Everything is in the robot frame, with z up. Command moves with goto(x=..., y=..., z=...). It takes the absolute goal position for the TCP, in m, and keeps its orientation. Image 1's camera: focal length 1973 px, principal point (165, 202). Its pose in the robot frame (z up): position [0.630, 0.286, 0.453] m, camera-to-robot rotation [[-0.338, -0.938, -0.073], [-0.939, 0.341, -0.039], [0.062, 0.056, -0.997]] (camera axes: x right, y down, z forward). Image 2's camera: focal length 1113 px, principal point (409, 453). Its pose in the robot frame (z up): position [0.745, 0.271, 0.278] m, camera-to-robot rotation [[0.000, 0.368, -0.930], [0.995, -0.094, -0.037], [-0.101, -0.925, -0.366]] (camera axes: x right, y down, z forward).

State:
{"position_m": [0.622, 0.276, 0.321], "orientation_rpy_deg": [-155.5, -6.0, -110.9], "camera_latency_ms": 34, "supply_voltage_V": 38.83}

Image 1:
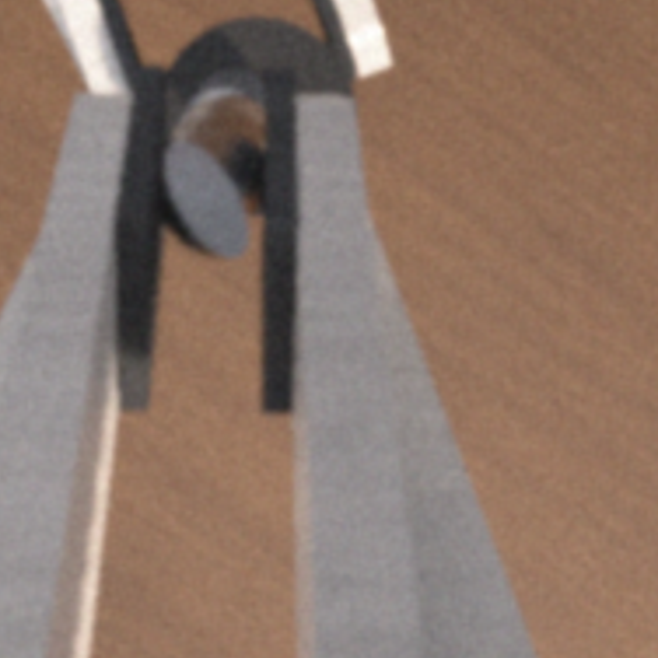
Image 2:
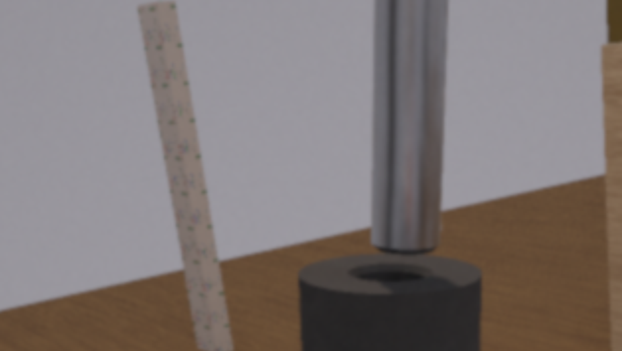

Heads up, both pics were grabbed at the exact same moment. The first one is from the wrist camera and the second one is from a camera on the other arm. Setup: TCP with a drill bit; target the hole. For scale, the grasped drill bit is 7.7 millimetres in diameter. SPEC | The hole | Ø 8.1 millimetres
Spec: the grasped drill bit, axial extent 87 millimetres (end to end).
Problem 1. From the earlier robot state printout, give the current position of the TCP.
[0.622, 0.276, 0.321]

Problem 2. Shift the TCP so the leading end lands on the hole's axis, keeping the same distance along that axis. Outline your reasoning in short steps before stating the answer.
Now at [0.622, 0.276, 0.321]
Move by [-0.002, -0.002, 0.000]
x: 0.622 - 0.002 = 0.620
y: 0.276 - 0.002 = 0.274
z: 0.321 + 0.000 = 0.321
Final answer: goto(x=0.620, y=0.274, z=0.321)

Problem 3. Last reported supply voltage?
38.83 V

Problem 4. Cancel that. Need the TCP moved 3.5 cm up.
goto(x=0.622, y=0.276, z=0.356)
